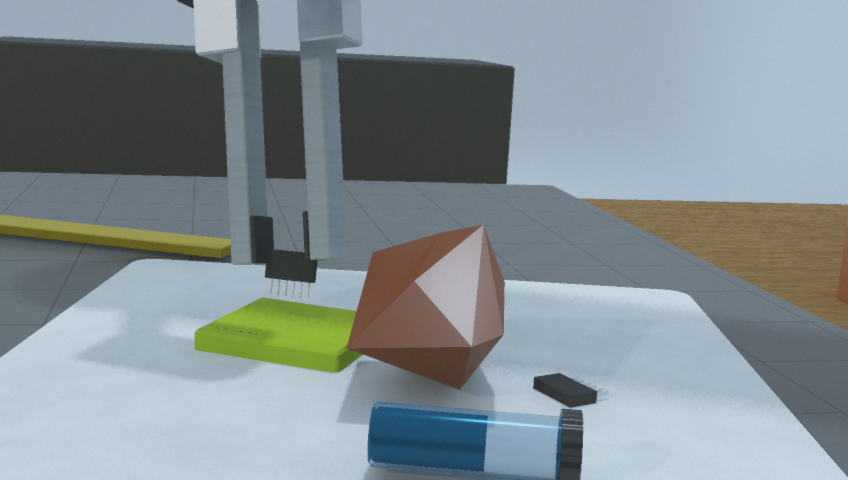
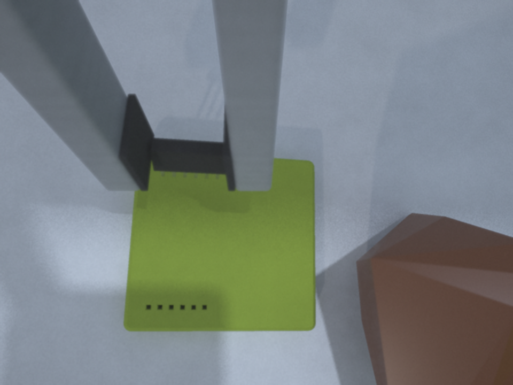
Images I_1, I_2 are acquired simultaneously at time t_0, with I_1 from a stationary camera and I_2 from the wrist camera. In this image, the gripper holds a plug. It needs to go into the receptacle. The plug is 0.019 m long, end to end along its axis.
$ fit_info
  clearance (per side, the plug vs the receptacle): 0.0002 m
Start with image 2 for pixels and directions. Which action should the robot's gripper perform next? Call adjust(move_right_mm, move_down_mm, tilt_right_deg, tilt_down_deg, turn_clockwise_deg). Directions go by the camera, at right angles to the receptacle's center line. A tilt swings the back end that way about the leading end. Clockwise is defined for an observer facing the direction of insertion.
adjust(-2.9, 41.7, 1, 12, 0)
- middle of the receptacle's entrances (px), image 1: (237, 330)
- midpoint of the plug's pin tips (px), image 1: (288, 296)
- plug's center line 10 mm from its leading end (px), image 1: (290, 273)
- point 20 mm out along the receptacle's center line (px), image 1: (238, 281)
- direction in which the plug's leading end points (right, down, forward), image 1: [-0.10, 0.99, -0.01]
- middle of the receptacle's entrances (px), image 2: (176, 307)
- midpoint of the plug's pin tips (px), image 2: (190, 176)
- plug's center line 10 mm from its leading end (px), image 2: (190, 162)
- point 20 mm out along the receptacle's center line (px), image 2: (175, 314)
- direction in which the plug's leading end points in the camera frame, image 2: [-0.15, 0.40, 0.91]
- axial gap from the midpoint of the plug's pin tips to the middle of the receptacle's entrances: 5 mm
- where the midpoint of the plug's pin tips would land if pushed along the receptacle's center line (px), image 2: (190, 179)
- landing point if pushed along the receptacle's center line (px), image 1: (288, 306)
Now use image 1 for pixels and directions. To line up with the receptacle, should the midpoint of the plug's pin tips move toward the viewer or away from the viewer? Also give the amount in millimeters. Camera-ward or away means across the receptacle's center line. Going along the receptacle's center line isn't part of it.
37 mm toward
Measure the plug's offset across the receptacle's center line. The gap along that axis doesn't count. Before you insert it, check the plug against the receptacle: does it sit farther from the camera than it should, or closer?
Farther
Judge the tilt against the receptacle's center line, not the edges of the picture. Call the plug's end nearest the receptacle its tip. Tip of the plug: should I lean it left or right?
Right.
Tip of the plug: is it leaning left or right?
Left.
